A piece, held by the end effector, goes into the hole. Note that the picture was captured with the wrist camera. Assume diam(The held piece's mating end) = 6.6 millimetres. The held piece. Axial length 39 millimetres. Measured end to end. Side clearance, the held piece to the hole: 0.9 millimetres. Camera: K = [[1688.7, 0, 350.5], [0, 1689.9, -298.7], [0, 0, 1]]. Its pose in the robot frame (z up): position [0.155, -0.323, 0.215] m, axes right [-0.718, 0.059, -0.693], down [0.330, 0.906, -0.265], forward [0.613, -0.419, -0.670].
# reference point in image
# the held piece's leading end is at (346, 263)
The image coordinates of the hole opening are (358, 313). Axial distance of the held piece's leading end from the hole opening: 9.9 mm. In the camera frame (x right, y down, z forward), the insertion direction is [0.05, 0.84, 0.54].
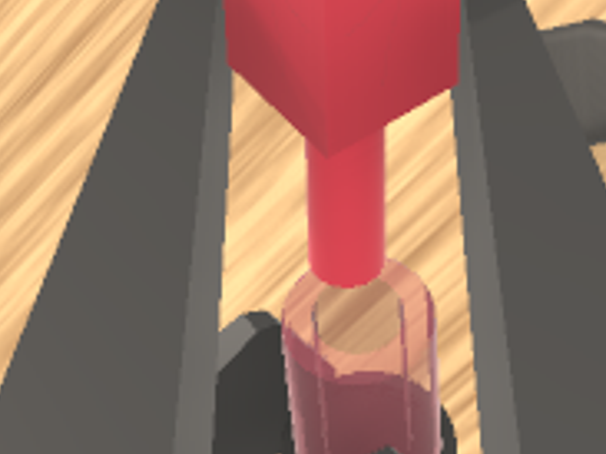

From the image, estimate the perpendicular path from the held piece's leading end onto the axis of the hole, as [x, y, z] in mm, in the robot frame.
[0.5, -2.1, -1.4]
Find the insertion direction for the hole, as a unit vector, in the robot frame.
[0.57, 0.54, -0.62]
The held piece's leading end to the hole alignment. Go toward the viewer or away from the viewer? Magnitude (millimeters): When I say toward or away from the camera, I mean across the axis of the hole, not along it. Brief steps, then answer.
Leading end at (346, 263), hole at (358, 313)
Gap along the axis ≈ 9.9 mm
Pushed straight in, it lands at (353, 338)
Its miss has a component of 23.8 px toward the viewer
Scale that way ≈ 9.52 px/mm
Offset = 23.8 / 9.52 = 2.5 mm
So: 2.5 mm away
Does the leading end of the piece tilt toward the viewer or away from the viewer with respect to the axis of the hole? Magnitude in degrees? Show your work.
Leading end at (346, 263)
20 mm back along its center line: (344, 87)
If it were straight, that would be at (333, 95)
The difference has a component of 7.5 px away from the viewer
At about 9.23 px/mm, that's 7.5 / 9.23 = 0.8 mm
Its rear end leans asin(0.8 / 20) = 2° that way, so its leading end points toward the viewer
So: 2 deg toward
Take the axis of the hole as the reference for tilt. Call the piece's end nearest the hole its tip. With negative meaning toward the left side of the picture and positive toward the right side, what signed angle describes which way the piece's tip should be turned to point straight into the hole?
+3°
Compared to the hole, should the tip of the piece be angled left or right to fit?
Right.
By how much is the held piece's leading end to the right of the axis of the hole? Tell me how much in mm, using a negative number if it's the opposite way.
-0.6
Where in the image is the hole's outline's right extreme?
(404, 309)
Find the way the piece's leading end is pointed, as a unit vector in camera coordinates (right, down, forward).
[0.01, 0.87, 0.50]
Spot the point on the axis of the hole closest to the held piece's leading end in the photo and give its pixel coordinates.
(352, 239)
